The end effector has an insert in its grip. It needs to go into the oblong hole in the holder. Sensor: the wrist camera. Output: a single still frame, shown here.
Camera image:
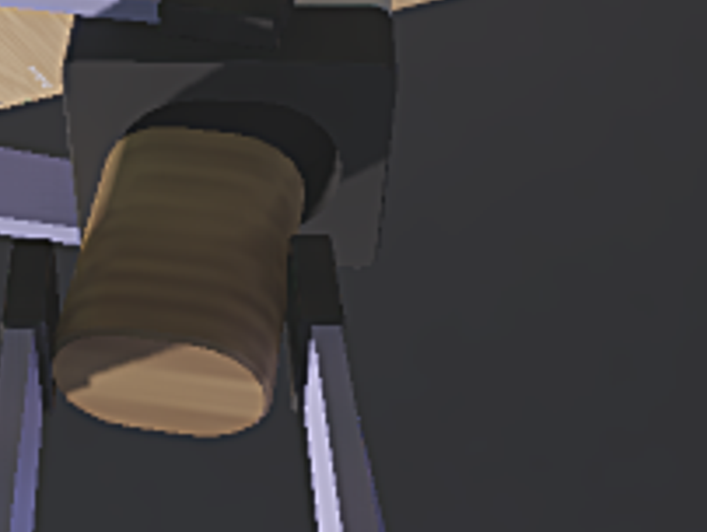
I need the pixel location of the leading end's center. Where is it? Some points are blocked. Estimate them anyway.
(205, 180)
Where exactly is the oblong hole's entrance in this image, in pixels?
(227, 170)
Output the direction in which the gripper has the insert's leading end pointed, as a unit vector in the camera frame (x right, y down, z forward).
[0.18, -0.75, 0.64]
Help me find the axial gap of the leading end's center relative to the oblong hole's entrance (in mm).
3 mm
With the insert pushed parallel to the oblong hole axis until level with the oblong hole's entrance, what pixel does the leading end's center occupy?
(206, 168)
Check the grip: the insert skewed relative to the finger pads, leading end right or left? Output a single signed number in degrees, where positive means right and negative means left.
11
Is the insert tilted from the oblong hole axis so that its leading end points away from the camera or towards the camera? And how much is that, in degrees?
towards, 5 degrees
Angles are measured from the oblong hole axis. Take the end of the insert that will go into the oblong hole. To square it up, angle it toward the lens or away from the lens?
Away from the lens
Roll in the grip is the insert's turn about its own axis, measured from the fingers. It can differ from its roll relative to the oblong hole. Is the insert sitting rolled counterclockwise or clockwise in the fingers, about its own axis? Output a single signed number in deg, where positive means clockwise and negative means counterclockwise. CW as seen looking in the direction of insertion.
-1
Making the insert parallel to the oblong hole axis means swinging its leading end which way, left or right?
left
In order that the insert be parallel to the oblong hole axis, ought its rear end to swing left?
no
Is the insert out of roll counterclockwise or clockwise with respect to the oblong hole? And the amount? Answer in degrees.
clockwise, 1 degree
